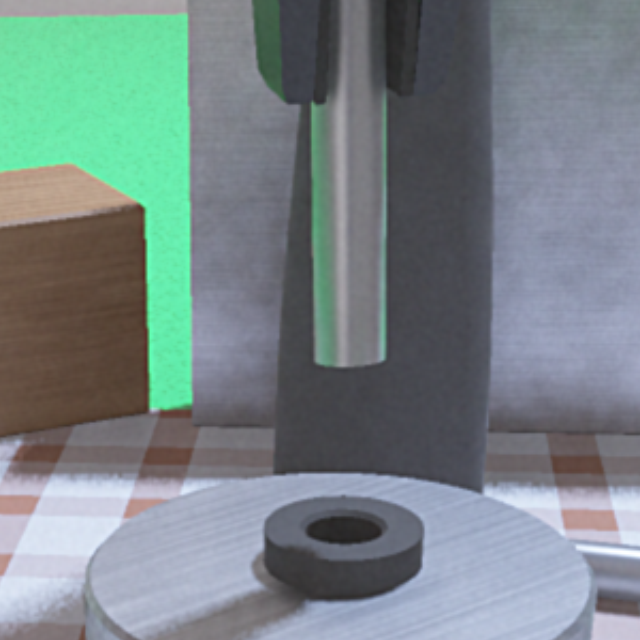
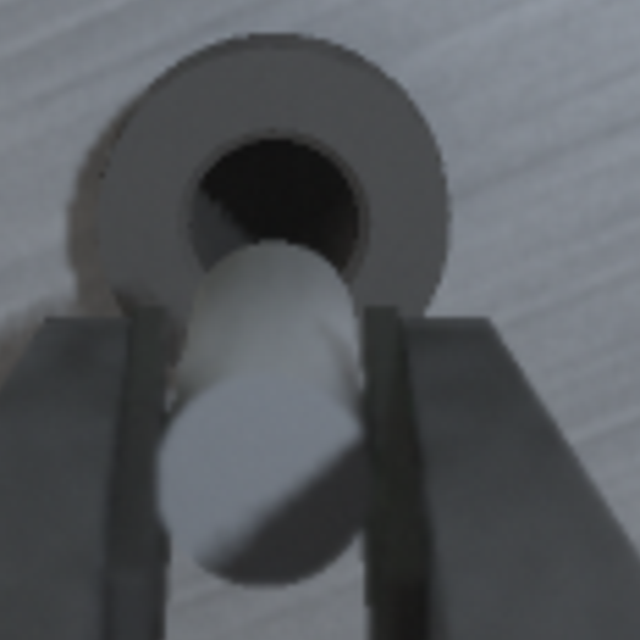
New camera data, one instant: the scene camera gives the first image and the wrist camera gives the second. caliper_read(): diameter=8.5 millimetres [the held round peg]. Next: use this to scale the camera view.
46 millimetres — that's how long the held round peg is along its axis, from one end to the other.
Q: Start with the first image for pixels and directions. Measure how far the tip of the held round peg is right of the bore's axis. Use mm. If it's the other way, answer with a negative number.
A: 0
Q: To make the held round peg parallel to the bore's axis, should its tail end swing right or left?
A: right
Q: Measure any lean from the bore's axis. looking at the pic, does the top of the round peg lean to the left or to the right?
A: left
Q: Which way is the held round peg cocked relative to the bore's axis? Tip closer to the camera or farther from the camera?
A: closer
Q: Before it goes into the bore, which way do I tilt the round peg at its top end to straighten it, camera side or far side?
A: Camera side
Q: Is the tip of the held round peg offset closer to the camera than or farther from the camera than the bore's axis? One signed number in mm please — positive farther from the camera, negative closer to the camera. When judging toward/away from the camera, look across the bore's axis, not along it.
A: 0
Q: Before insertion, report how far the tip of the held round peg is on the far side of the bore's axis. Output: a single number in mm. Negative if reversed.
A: 0
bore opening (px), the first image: [343, 526]
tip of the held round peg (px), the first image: [349, 359]
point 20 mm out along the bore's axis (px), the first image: [349, 375]
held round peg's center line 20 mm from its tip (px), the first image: [348, 187]
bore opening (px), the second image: [273, 226]
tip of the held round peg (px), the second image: [272, 324]
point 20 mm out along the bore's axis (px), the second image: [273, 314]
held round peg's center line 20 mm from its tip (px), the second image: [269, 382]
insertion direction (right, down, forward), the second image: [0.03, -0.33, 0.94]
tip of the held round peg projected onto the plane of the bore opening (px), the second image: [273, 226]
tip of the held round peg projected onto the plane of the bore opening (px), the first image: [343, 526]
